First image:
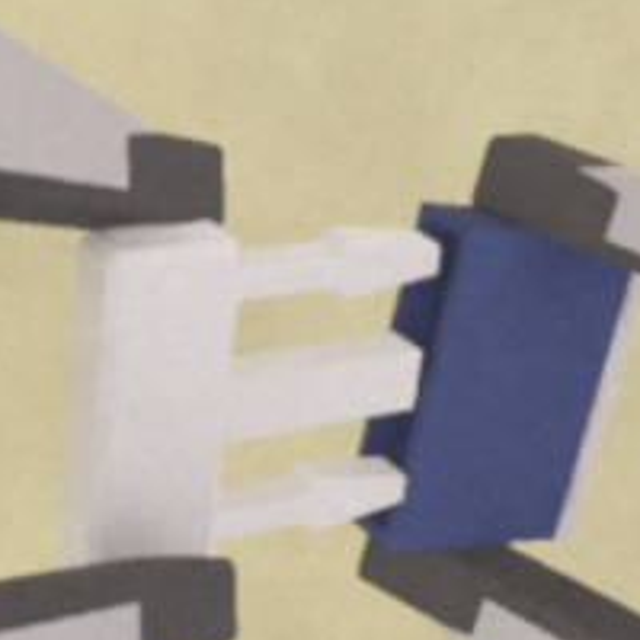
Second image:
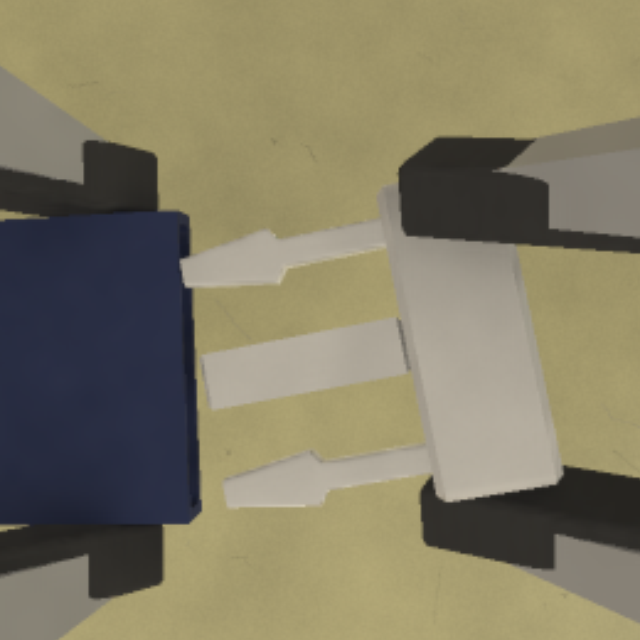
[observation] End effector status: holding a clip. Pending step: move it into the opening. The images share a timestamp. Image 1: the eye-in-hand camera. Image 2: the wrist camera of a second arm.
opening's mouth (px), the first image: [404, 377]
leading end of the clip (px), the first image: [405, 368]
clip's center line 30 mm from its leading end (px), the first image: [167, 409]
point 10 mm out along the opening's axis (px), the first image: [333, 377]
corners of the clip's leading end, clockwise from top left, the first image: [409, 228], [440, 245], [401, 503], [373, 481]
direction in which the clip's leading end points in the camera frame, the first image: [0.85, -0.12, 0.51]
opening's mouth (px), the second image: [189, 365]
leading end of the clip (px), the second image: [206, 382]
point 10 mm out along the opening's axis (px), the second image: [267, 362]
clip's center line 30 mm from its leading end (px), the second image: [447, 336]
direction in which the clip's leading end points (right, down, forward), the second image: [-0.96, 0.20, 0.19]
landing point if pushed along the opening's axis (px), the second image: [186, 383]
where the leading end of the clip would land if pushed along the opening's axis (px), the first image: [423, 369]
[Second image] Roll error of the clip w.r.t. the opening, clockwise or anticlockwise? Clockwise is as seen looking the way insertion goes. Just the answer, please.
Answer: clockwise
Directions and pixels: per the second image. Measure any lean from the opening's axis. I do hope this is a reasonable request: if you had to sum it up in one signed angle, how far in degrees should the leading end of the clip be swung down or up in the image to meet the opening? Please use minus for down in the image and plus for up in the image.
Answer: +9°
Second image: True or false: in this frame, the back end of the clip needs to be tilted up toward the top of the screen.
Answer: False
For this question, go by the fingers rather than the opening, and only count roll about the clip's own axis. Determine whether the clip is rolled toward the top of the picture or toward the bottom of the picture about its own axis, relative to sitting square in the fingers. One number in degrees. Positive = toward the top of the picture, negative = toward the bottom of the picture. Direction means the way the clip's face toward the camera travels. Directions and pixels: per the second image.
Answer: 25
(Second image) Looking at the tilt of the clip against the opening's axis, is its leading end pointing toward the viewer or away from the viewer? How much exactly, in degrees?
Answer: away, 1°
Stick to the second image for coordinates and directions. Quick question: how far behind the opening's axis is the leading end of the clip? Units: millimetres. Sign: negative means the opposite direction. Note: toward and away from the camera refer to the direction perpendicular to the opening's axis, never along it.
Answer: -2.6
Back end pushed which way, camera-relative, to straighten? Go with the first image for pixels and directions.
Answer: Toward the camera.
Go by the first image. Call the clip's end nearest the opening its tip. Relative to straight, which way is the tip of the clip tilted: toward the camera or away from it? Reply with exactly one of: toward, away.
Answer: toward
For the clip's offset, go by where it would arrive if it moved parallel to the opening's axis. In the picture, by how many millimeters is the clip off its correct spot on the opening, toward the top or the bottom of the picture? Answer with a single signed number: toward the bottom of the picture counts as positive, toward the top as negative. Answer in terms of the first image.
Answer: -1.0 mm
